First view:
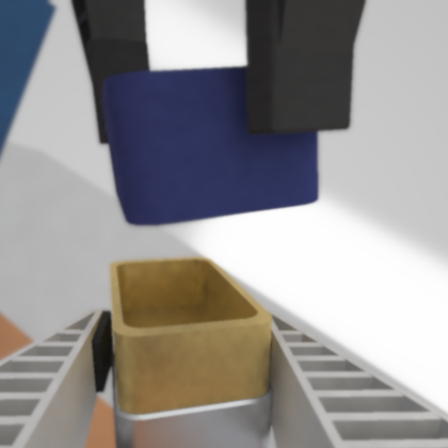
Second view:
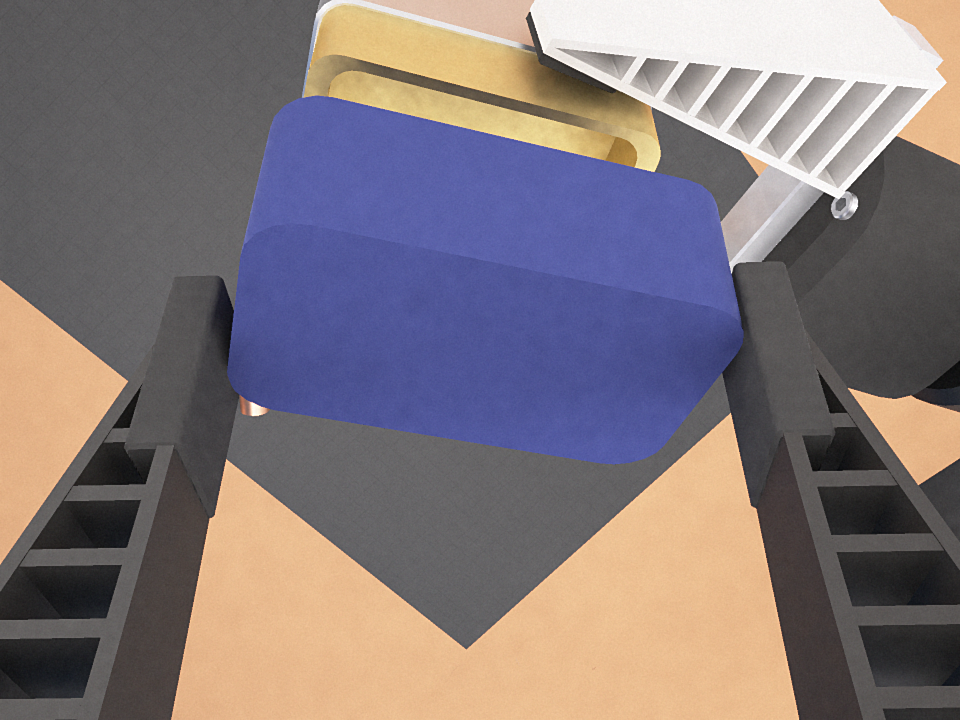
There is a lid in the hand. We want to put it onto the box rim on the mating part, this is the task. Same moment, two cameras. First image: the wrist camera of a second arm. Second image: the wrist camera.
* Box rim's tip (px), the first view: (175, 285)
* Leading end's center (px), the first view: (196, 195)
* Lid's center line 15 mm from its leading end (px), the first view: (190, 128)
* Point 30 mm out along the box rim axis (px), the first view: (173, 159)
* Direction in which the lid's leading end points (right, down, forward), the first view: [0.09, 0.95, 0.31]
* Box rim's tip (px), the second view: (470, 177)
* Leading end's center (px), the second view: (479, 236)
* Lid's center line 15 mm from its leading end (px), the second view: (478, 316)
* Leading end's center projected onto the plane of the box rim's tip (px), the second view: (480, 150)
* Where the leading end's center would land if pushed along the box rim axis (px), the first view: (196, 283)

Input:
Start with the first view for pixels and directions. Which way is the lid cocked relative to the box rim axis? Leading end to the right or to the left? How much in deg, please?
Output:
5.5° right

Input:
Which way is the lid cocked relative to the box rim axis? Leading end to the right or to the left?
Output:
Right

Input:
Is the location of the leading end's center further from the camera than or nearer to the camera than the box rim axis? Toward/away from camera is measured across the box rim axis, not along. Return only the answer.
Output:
Further

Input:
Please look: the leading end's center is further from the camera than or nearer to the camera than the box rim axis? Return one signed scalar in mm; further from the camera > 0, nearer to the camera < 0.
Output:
1.0

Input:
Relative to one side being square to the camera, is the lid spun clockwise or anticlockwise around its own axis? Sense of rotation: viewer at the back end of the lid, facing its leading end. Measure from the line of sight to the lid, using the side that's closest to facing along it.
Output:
Anticlockwise

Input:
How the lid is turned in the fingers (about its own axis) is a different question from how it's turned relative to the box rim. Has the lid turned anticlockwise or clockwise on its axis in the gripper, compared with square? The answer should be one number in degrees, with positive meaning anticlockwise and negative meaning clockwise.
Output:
-17.5

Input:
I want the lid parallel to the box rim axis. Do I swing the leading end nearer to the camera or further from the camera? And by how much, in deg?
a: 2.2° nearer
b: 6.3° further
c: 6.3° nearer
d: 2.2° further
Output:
a

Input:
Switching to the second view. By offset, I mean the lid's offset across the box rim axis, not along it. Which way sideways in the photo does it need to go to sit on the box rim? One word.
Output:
left

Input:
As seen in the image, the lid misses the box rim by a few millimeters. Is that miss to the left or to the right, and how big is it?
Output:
To the right, 1.5 mm
